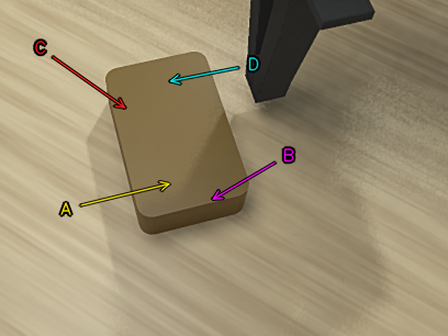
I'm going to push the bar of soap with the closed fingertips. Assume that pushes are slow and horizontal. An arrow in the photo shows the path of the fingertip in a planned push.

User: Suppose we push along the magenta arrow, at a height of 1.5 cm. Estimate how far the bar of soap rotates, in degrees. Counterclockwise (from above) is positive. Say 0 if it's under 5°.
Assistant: -25
